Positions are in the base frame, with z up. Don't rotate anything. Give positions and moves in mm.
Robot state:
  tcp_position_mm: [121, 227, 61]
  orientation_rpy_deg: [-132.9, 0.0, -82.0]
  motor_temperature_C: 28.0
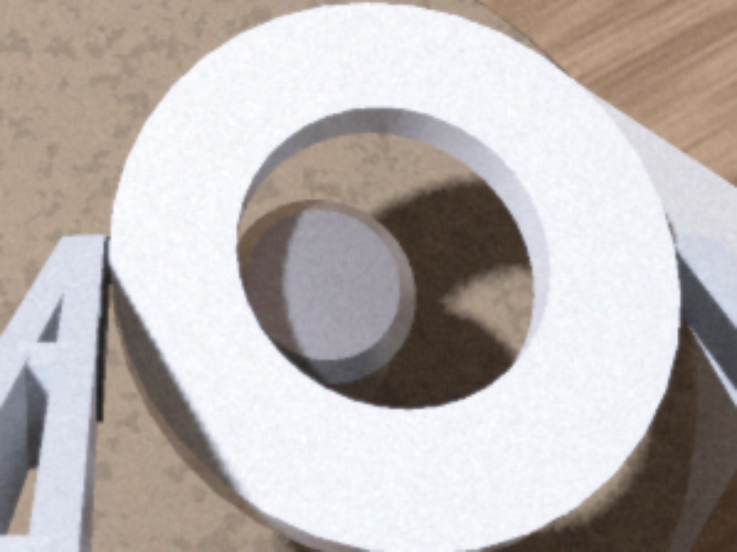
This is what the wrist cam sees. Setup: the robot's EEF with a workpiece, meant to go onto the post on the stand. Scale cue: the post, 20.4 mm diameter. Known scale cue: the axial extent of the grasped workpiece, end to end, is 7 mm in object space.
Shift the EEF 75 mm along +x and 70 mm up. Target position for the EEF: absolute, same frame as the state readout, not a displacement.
[196, 227, 131]
